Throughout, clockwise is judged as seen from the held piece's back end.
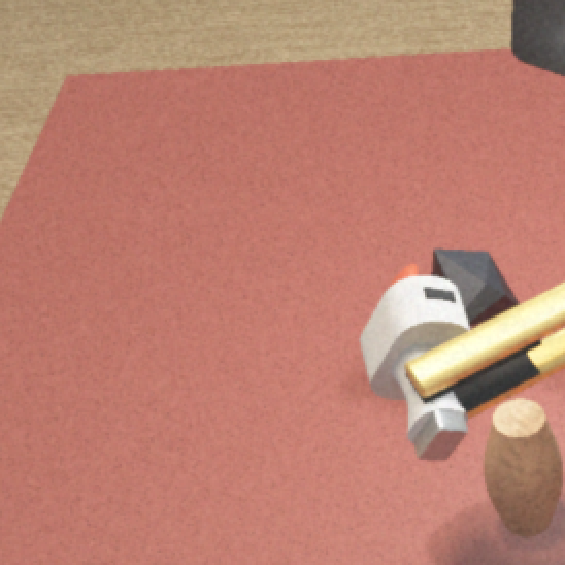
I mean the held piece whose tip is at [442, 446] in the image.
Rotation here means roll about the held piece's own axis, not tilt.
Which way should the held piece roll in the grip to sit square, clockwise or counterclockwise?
Clockwise
